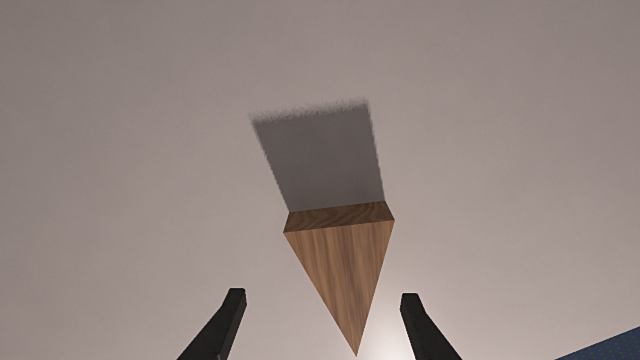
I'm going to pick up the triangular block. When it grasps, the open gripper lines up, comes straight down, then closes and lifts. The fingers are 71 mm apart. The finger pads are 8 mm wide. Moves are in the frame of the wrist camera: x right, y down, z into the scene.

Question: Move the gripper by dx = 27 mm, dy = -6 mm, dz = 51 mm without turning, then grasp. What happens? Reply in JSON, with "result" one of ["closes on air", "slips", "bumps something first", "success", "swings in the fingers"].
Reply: {"result": "bumps something first"}
